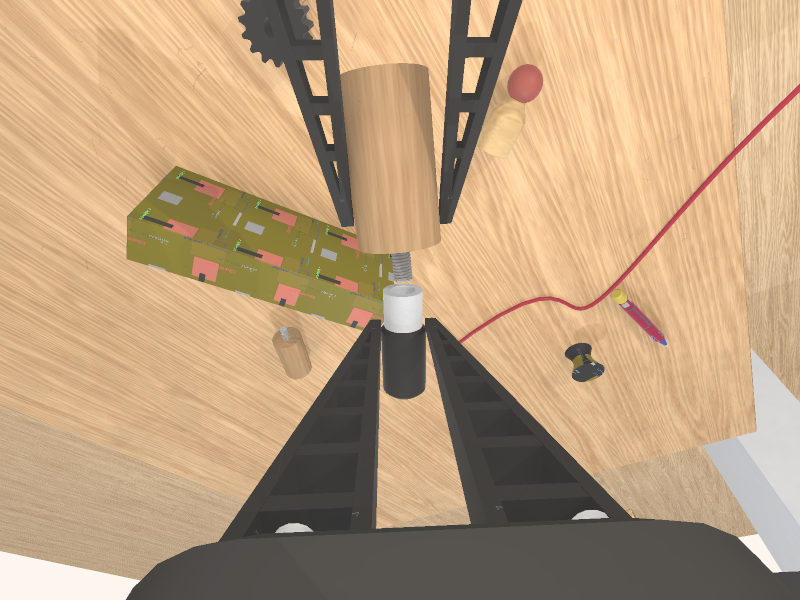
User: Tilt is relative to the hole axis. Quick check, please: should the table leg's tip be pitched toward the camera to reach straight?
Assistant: No
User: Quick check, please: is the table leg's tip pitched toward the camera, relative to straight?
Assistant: Yes
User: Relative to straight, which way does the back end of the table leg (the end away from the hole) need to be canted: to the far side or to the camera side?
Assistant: Camera side
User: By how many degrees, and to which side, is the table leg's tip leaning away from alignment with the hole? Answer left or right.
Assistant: 4.9 degrees, right
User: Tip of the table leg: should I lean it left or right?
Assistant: Left.
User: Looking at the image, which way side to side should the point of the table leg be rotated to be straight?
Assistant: Left
